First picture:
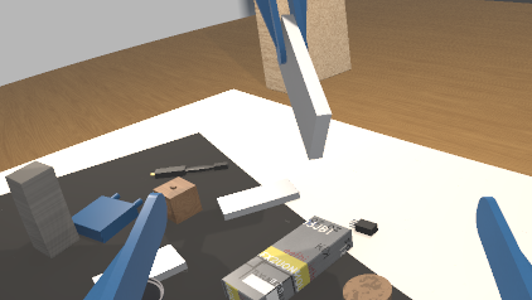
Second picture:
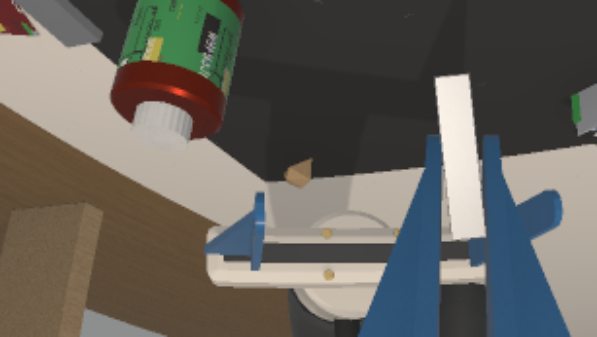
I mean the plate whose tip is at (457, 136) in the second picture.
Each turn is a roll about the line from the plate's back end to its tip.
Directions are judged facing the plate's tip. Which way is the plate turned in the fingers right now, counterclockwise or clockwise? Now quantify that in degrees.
7 degrees clockwise
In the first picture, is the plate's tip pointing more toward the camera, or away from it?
toward
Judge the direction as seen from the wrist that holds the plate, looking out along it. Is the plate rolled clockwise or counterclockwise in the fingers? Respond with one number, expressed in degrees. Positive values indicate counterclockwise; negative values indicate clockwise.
+7
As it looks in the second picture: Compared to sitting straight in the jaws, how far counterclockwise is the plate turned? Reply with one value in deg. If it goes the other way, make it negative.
+7
